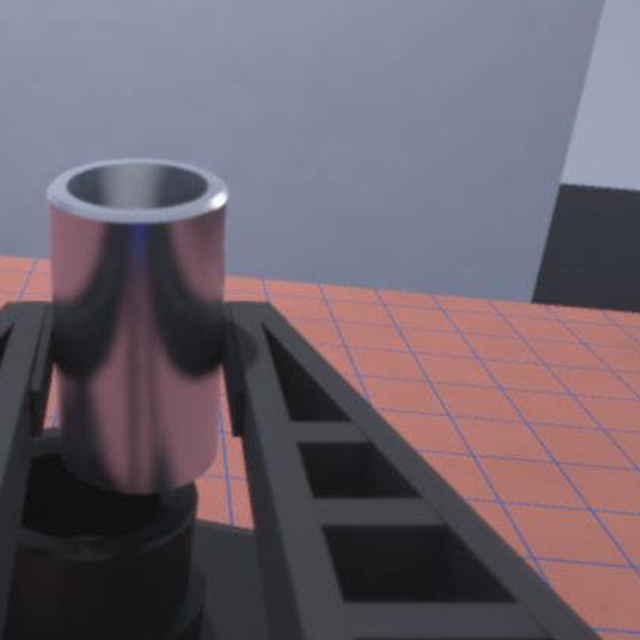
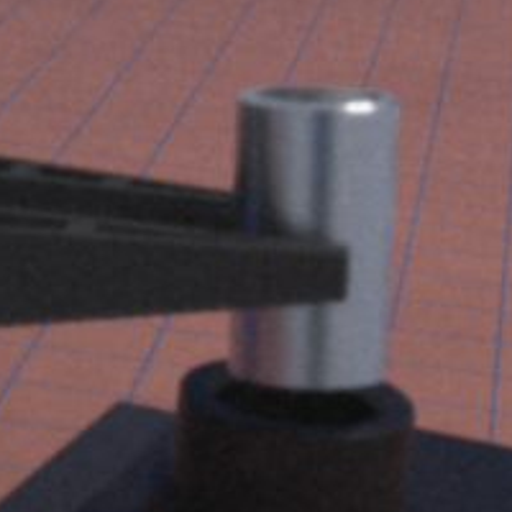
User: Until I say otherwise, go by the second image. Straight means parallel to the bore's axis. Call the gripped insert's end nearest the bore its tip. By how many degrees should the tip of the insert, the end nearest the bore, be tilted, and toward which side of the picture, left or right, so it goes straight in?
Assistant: 5° to the left
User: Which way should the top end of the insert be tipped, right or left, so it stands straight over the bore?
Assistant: It should be tipped right.
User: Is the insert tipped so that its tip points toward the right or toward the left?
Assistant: Its tip points toward the right.
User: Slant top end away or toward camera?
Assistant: toward
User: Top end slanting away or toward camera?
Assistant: away
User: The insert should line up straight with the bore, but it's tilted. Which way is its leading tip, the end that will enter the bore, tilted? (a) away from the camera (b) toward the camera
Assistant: b
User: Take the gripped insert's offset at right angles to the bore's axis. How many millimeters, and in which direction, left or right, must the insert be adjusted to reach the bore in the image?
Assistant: 0.9 mm, left
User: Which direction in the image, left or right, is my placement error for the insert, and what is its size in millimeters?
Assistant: Right, 0.9 mm
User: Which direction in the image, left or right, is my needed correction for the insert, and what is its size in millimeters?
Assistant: Left, 0.9 mm
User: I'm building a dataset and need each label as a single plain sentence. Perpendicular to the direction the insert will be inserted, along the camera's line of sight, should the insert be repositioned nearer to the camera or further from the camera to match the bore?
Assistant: It should be repositioned further from the camera.
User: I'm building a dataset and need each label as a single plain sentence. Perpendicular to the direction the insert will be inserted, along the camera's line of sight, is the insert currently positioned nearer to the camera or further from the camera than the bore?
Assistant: It is positioned nearer to the camera.
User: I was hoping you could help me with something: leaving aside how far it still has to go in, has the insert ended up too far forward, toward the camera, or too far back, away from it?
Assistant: forward
